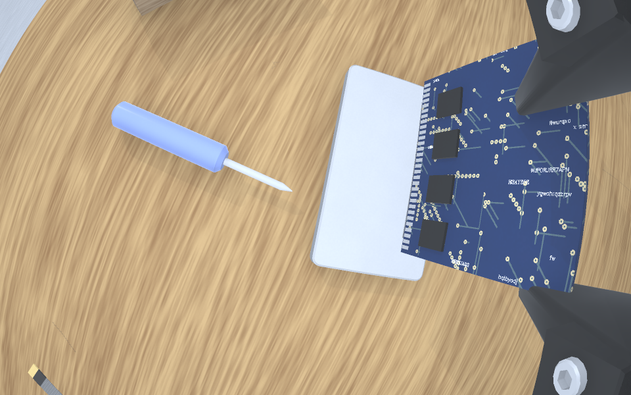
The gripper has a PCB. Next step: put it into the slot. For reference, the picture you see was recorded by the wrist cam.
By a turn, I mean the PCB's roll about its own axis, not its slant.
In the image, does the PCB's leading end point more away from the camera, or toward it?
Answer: Away
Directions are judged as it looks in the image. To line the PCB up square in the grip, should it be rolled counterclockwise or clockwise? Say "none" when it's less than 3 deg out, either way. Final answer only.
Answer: Counterclockwise
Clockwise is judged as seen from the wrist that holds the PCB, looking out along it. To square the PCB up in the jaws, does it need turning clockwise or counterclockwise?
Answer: Counterclockwise
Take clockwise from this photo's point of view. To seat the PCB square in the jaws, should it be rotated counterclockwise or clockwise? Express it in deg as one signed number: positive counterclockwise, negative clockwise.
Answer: 11
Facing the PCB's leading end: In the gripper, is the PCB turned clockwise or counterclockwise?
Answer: Counterclockwise
